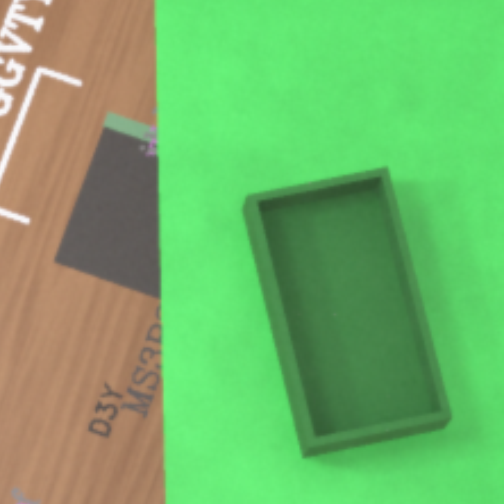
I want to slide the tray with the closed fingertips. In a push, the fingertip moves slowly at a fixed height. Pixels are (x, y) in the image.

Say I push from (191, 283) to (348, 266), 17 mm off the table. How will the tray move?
It slides, and turns clockwise by about 35° (seen from above).
